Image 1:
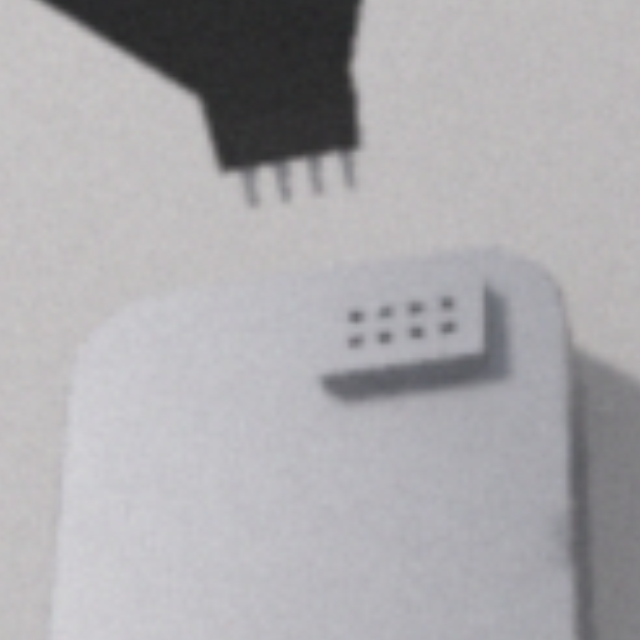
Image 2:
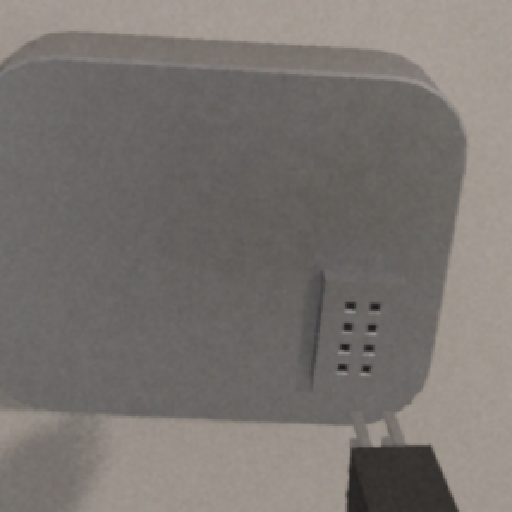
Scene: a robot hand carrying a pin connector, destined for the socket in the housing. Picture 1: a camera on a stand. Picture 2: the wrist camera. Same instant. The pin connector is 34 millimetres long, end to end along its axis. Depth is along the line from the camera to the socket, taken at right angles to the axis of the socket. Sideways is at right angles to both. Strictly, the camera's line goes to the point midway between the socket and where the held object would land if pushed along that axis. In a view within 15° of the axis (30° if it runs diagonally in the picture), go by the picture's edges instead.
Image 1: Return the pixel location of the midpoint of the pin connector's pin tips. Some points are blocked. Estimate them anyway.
(303, 183)
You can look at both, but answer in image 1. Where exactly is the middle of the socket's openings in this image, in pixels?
(401, 321)
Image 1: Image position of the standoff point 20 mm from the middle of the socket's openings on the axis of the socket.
(369, 208)
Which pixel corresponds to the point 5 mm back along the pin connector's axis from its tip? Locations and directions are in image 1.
(294, 151)
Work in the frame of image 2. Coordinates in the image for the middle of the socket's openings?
(358, 339)
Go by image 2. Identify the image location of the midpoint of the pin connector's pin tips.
(369, 454)
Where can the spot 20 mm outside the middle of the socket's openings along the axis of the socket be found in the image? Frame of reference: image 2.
(384, 431)
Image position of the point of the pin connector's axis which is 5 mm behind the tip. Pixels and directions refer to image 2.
(379, 487)
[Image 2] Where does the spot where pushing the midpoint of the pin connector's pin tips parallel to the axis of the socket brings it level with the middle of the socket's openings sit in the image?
(333, 306)
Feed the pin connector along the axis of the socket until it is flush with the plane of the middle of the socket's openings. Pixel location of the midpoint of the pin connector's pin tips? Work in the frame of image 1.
(355, 358)
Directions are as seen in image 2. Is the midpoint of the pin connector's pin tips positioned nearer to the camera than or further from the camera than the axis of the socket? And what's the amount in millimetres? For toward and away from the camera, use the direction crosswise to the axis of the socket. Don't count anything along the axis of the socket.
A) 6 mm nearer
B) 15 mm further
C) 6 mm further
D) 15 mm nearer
A
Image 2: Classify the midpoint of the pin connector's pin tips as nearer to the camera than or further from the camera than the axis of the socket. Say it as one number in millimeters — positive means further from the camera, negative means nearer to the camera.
-6
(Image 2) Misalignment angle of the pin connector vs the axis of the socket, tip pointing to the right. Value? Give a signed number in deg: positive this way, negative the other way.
-3
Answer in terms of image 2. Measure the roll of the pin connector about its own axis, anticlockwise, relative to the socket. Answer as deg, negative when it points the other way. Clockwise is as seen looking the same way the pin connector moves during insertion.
3
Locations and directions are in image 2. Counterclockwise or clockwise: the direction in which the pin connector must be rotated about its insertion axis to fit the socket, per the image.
clockwise
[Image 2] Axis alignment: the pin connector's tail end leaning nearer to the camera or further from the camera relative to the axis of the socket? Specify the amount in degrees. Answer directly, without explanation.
1° further
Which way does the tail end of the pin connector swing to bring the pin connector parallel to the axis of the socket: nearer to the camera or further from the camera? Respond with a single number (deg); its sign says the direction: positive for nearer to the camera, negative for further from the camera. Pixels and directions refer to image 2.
1
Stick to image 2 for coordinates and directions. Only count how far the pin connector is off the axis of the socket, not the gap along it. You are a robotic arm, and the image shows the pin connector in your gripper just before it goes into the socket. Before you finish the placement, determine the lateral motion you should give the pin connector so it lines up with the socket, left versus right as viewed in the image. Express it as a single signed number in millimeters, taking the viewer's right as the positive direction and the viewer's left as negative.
+2 mm
